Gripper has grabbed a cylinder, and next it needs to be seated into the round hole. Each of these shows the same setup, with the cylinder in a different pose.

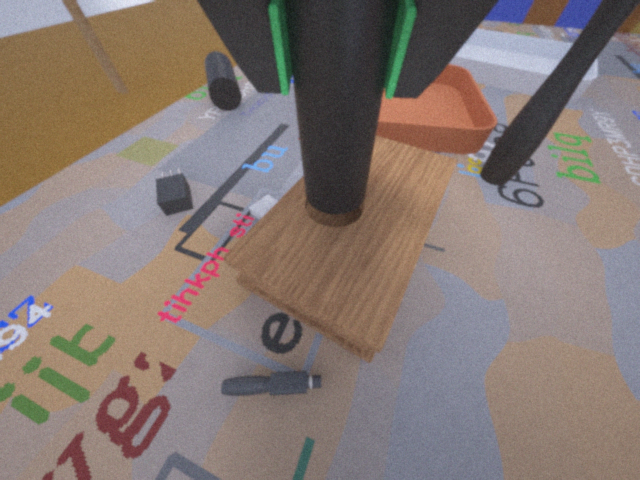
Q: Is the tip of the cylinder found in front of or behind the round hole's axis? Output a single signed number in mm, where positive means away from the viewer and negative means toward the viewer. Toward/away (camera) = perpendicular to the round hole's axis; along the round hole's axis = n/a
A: 0.0
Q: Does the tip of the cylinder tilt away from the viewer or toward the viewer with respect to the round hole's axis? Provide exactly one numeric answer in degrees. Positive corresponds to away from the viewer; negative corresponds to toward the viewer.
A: 2
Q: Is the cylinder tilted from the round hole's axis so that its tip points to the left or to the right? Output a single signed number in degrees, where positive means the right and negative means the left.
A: 2
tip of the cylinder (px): [335, 191]
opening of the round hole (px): [334, 204]
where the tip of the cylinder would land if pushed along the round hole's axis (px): [334, 204]

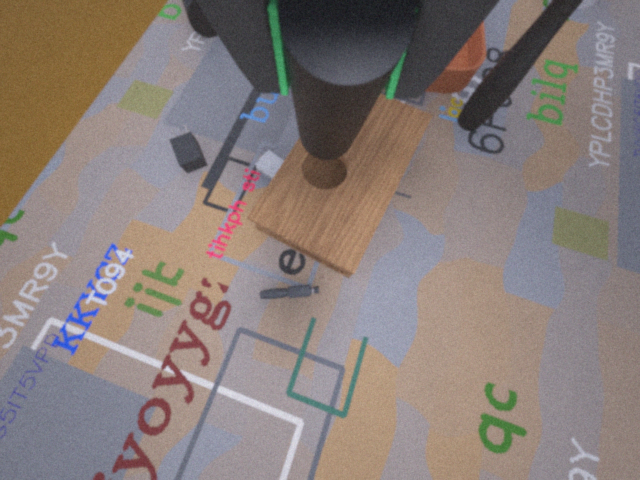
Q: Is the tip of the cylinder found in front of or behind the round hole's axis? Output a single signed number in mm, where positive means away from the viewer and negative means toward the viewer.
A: 0.6
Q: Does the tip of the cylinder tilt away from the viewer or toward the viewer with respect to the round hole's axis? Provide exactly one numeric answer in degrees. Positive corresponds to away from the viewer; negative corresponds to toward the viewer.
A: 22
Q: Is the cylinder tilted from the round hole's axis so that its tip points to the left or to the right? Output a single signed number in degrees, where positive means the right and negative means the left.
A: -2
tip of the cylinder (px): [327, 131]
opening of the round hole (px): [325, 168]
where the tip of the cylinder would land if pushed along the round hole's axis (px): [325, 167]

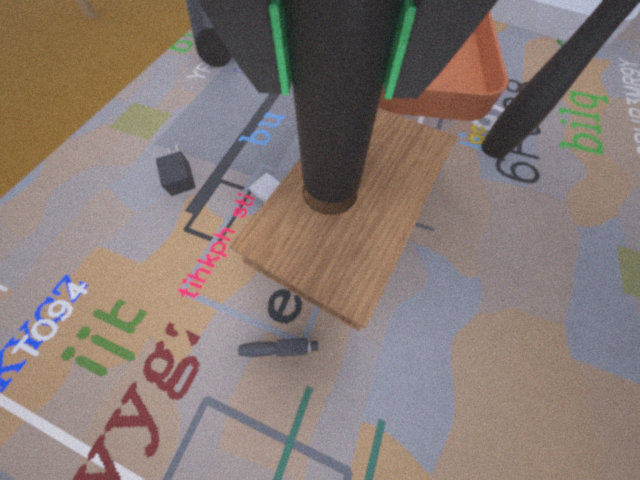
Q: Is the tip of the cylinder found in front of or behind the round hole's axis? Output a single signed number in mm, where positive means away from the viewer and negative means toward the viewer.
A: 0.3
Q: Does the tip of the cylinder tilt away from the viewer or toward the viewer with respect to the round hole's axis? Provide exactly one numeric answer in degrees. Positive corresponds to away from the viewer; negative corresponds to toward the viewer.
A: 0
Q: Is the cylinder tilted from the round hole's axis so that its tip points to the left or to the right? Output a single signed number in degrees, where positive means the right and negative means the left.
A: 0
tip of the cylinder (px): [331, 178]
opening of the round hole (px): [330, 190]
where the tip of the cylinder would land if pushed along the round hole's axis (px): [331, 190]
